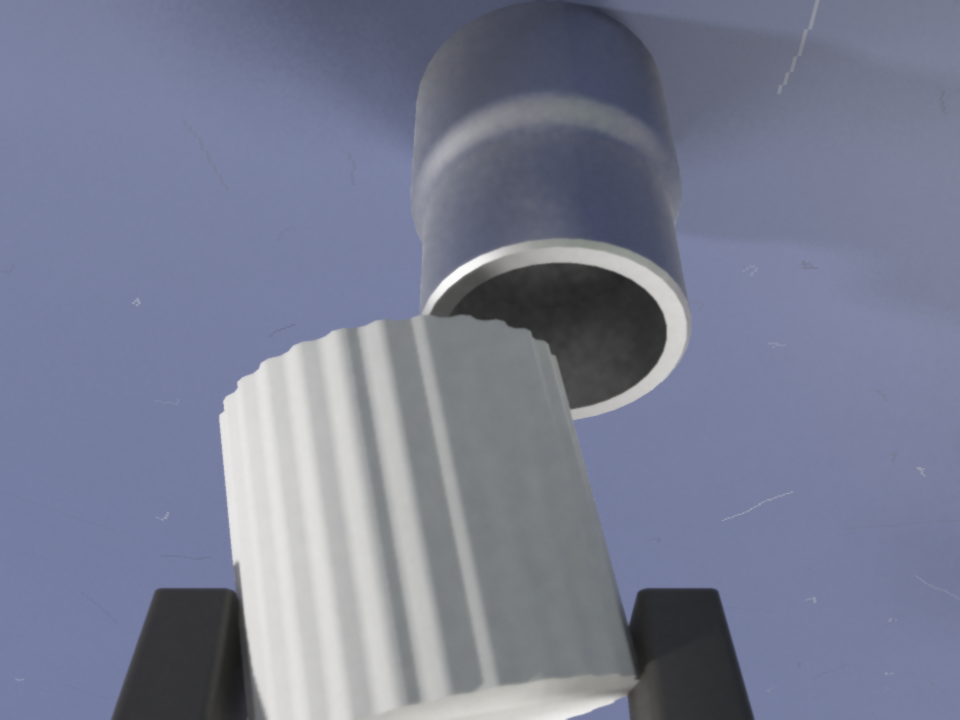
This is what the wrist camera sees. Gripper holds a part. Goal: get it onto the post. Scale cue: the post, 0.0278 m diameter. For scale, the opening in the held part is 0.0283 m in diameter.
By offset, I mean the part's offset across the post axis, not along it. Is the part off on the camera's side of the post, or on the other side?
the other side
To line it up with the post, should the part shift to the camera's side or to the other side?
the camera's side
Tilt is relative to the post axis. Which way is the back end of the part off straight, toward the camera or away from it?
Away from the camera, by 13°.
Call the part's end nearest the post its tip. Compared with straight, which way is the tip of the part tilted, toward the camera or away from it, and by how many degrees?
Toward the camera, 13°
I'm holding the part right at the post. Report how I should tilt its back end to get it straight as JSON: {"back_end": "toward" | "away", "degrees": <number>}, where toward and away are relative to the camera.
{"back_end": "toward", "degrees": 13}
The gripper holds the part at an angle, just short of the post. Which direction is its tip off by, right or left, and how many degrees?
Left, 12 degrees
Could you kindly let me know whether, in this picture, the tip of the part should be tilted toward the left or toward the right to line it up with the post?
The tip should be tilted toward the right.
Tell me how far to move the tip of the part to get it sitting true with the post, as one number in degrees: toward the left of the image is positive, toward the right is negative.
-12°
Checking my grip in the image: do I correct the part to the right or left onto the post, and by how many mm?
Right, 16.2 mm
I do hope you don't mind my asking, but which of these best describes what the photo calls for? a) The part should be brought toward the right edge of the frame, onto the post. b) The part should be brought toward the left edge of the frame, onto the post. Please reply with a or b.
a
